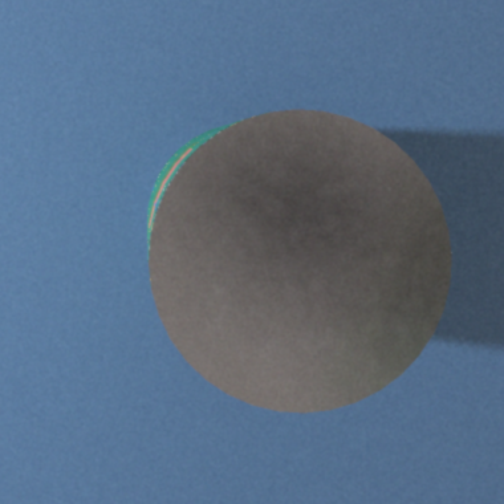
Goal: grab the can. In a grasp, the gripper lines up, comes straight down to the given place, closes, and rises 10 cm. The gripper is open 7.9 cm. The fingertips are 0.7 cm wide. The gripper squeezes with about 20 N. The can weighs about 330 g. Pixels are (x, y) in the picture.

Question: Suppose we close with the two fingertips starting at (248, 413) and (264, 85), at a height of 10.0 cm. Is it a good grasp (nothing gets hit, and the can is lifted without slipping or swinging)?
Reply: Yes
